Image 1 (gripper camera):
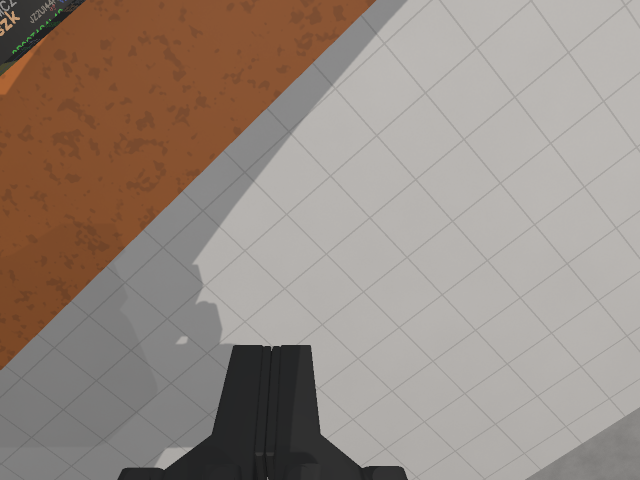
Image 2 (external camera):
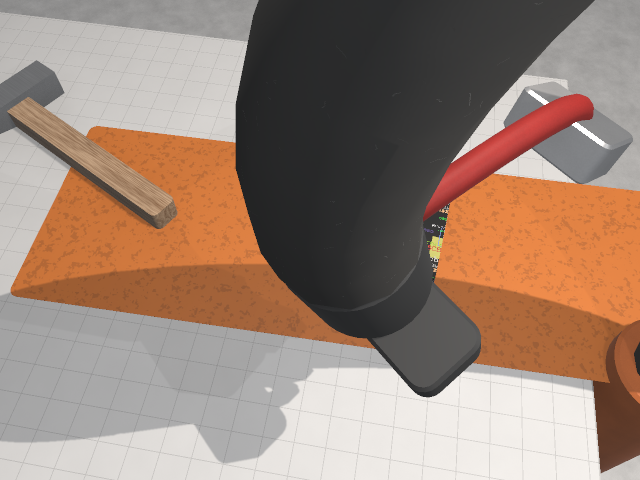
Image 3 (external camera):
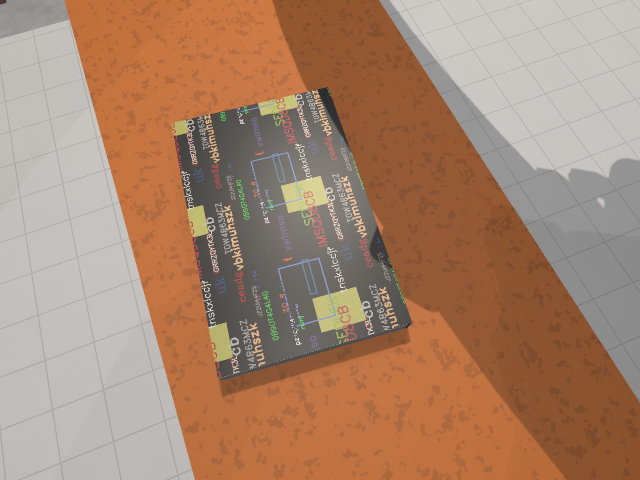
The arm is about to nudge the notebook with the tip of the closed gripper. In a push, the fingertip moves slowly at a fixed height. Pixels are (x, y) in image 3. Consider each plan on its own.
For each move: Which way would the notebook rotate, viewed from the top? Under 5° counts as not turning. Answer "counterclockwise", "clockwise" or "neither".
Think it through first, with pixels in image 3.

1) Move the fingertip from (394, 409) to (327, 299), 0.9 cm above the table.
Center of mass: (281, 218)
Looking along the push, its line passes 0.2 cm left of the center of mass.
That leaves almost no lever to turn it.
Answer: neither

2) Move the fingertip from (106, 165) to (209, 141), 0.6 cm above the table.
Center of mass: (281, 218)
Looking along the push, its line passes 6.2 cm left of the center of mass.
Pushing on the left turns it clockwise.
Answer: clockwise

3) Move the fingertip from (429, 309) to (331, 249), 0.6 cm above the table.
Center of mass: (281, 218)
The line of the push goes through the center of mass.
The fingertip meets that side 49° from head-on, so it slides along it, and the force ends up left of the center of mass.
That turns it clockwise.
Answer: clockwise

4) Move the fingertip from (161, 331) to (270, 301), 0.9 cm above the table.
Center of mass: (281, 218)
Looking along the push, its line passes 4.5 cm right of the center of mass.
Pushing on the right turns it counterclockwise.
Answer: counterclockwise

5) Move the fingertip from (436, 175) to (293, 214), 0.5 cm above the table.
Center of mass: (281, 218)
Looking along the push, its line passes 0.1 cm right of the center of mass.
That leaves almost no lever to turn it.
Answer: neither
